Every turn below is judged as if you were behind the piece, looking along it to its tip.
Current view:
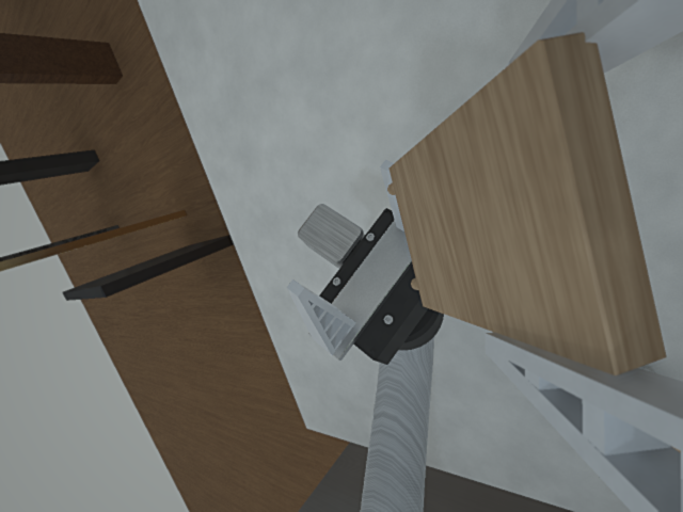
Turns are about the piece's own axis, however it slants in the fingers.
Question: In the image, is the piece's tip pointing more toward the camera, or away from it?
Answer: away

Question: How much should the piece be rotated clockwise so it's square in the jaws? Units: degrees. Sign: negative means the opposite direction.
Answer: +14
